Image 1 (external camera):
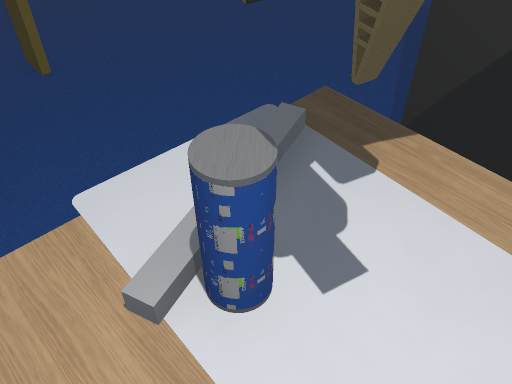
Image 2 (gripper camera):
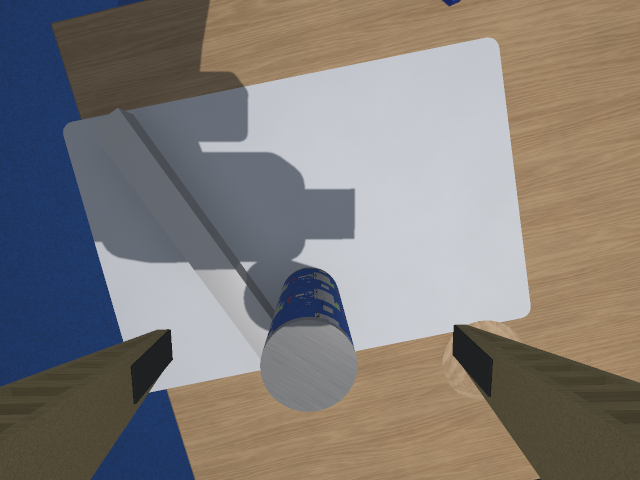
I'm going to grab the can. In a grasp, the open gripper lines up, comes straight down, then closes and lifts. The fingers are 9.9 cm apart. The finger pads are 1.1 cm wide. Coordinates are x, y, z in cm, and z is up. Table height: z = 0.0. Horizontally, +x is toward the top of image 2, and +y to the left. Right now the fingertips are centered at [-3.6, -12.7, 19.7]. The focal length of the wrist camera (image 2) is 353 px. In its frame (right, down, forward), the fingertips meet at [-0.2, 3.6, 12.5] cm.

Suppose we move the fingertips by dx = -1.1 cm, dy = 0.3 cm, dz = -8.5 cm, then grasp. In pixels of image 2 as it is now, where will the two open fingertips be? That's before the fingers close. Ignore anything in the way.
[224, 300] and [391, 298]

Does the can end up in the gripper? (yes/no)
no
